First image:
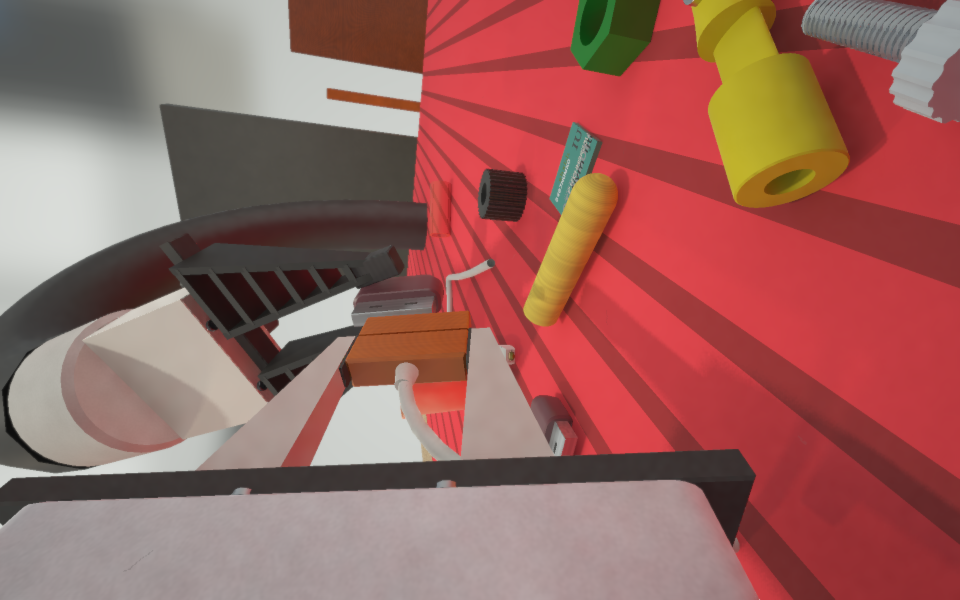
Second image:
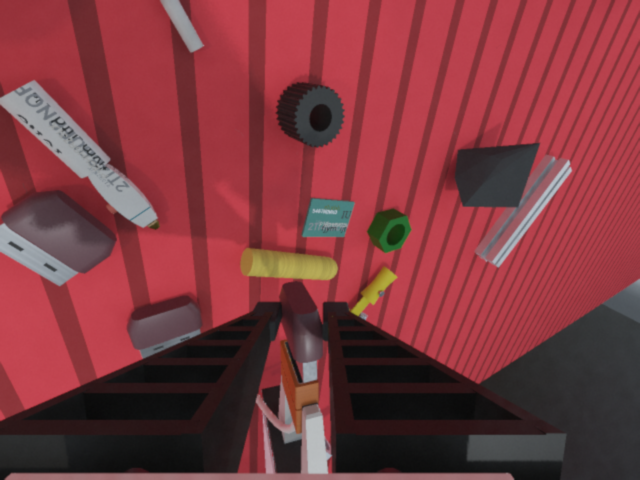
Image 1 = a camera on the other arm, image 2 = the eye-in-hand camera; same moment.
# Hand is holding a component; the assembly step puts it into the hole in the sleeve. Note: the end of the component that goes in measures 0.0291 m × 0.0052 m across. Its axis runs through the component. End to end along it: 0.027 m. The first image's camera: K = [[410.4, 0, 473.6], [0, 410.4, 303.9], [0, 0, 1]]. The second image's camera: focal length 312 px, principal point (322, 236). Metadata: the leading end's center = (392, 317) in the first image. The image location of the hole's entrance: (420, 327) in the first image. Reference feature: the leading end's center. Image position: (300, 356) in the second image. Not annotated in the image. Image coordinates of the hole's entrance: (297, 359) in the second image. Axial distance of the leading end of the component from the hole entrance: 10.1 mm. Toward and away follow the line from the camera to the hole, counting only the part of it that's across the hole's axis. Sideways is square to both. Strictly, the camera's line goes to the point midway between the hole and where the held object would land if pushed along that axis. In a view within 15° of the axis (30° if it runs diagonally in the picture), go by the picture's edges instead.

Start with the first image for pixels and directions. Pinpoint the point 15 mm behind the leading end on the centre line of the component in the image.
(399, 299)
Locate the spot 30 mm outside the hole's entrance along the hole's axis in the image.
(431, 287)
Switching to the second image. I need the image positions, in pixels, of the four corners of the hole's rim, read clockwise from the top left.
(284, 342), (296, 339), (313, 380), (299, 383)
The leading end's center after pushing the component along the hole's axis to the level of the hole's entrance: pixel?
(301, 377)
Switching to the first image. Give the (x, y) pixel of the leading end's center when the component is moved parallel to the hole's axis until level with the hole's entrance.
(386, 332)
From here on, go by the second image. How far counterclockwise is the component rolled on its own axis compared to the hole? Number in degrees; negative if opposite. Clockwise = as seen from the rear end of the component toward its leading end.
0
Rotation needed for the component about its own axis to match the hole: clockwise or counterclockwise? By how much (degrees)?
0°
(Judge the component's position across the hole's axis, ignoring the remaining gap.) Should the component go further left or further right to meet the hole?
left
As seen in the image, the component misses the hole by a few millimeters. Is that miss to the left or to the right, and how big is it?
To the right, 1.5 mm
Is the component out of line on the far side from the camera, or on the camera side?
On the camera side, 11.7 mm.
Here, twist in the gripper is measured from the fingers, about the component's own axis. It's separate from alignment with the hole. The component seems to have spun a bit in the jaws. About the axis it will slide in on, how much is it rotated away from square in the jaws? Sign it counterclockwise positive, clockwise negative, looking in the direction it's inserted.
18°
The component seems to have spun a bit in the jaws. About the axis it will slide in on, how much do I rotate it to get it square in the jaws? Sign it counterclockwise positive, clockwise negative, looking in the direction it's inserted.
-18°
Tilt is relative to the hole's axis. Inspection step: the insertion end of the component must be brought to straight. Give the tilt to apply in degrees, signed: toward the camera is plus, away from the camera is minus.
2°
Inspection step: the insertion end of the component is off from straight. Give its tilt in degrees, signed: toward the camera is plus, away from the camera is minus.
-2°
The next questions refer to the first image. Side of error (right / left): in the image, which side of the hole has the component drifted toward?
Left
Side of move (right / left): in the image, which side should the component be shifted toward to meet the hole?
Right
